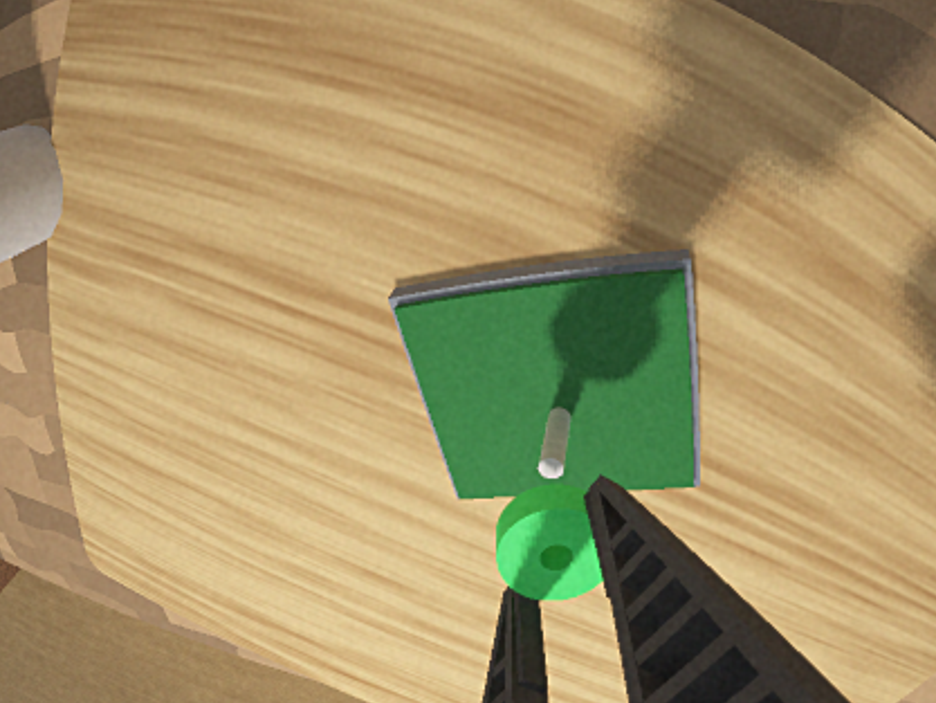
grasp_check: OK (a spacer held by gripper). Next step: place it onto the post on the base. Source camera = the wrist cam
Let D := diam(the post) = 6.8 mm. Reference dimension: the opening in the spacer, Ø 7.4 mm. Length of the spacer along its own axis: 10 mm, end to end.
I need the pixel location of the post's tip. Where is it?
(550, 468)

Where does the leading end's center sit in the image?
(552, 531)

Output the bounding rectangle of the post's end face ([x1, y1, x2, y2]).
[538, 458, 563, 478]

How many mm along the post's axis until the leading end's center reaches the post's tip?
25.0 mm

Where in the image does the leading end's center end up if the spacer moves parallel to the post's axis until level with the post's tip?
(563, 463)

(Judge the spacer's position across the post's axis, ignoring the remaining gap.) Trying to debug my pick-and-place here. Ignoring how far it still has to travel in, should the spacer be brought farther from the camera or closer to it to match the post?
Farther

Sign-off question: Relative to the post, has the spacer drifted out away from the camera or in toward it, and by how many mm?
In toward the camera, 2.2 mm

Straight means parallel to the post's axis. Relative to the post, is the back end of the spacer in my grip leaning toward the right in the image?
Yes

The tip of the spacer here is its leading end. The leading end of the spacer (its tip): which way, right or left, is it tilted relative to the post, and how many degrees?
Left, 10.4°

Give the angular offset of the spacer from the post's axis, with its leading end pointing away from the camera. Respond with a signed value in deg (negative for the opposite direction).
9.3

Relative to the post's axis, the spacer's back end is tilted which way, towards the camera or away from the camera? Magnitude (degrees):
9.3° towards

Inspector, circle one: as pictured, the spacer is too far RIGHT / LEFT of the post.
Right

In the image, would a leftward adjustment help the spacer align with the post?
Yes
